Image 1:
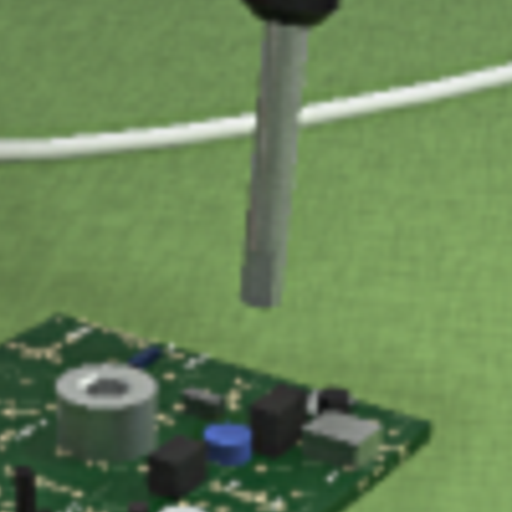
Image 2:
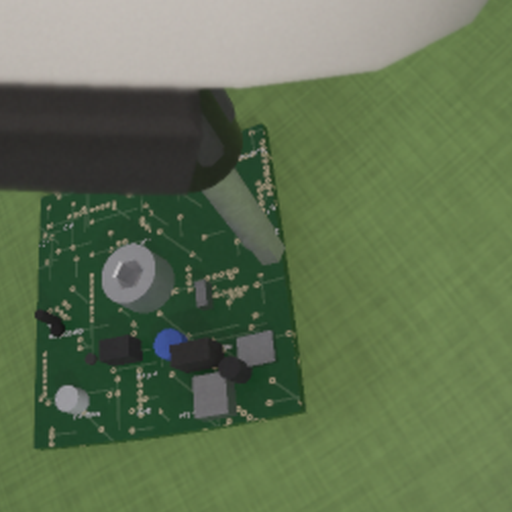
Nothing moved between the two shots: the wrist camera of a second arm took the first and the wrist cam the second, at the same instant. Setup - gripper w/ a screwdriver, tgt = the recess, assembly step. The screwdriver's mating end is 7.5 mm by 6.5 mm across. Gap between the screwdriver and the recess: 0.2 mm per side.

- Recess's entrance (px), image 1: (106, 385)
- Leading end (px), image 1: (260, 304)
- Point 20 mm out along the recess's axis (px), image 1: (104, 269)
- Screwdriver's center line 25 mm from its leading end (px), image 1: (273, 161)
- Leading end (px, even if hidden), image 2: (270, 251)
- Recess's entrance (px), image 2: (127, 273)
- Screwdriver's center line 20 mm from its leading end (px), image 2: (246, 218)
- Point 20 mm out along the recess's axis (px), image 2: (82, 247)
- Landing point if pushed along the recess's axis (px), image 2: (273, 254)
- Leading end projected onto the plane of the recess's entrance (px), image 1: (259, 314)

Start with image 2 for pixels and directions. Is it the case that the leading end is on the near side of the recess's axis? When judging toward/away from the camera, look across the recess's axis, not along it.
Yes

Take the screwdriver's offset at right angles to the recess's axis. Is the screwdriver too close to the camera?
Yes.

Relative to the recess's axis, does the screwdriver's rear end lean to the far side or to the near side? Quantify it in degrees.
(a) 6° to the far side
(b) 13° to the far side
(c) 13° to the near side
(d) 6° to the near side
d

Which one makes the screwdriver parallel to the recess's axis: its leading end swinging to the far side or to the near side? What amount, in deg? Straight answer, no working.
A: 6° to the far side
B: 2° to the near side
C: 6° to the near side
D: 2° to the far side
C

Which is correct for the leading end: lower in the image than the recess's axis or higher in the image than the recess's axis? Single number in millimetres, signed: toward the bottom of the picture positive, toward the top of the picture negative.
-23.1

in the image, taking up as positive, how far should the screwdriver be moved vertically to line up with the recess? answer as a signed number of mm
-23.1 mm

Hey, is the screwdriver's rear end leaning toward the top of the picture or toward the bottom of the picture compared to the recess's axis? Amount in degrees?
6° up

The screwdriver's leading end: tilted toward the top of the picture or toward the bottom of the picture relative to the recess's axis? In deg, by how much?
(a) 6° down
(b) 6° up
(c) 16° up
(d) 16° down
a

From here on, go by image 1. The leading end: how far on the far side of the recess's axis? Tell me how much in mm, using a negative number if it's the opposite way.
+30.0

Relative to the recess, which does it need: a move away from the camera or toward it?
toward
